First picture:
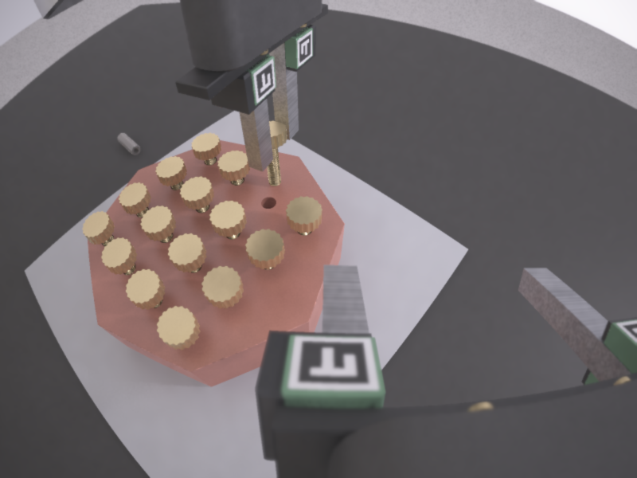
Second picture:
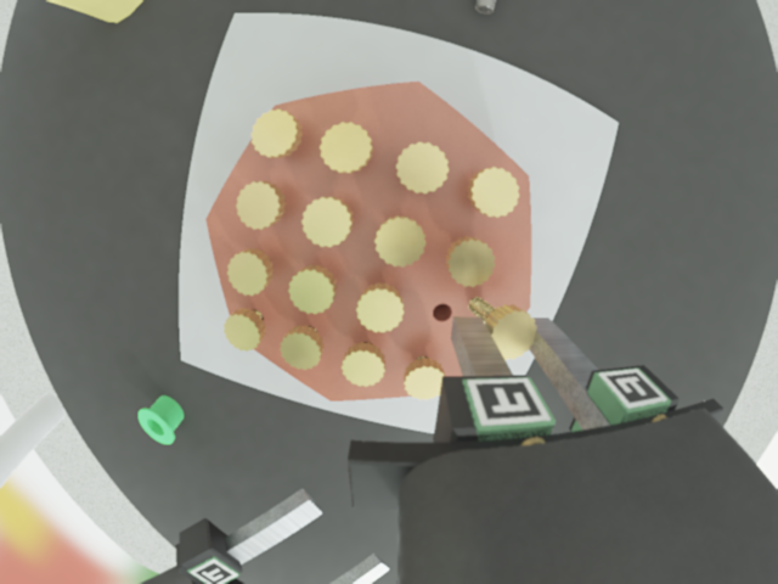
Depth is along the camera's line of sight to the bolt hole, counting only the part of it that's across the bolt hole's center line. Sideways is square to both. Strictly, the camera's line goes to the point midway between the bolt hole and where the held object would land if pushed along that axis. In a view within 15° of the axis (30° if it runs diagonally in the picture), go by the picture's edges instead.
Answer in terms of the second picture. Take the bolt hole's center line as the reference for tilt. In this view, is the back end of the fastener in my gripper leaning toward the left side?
No
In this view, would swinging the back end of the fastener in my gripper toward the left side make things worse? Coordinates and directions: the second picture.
No
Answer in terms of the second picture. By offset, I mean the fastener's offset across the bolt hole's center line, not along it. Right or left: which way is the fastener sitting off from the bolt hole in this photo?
right
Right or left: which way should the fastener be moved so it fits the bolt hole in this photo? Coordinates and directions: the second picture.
left
